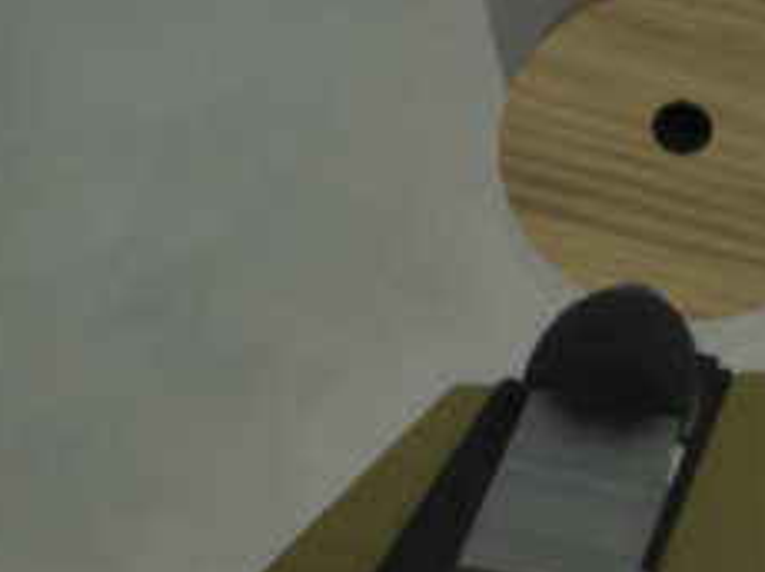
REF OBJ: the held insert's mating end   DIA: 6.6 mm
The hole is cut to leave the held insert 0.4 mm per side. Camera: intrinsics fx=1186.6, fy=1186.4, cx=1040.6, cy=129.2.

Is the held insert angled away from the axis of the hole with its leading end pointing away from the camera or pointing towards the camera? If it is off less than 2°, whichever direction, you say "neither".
away

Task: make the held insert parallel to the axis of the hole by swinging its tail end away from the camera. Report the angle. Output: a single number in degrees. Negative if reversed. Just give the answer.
10

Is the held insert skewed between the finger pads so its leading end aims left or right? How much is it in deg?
left, 11°

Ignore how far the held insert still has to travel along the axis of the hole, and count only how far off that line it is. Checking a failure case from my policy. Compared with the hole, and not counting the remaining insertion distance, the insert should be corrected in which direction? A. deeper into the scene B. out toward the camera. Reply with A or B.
A

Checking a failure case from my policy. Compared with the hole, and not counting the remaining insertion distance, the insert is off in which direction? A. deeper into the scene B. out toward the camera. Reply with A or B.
B
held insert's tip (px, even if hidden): [634, 309]
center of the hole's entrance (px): [682, 128]
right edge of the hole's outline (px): [710, 134]
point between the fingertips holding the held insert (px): [625, 411]
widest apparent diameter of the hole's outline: 59 px
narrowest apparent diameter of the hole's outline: 52 px
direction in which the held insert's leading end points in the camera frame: [-0.22, -0.22, 0.95]
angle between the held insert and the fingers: 15°
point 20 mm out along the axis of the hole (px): [665, 195]
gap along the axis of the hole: 51.0 mm
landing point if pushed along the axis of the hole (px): [685, 102]
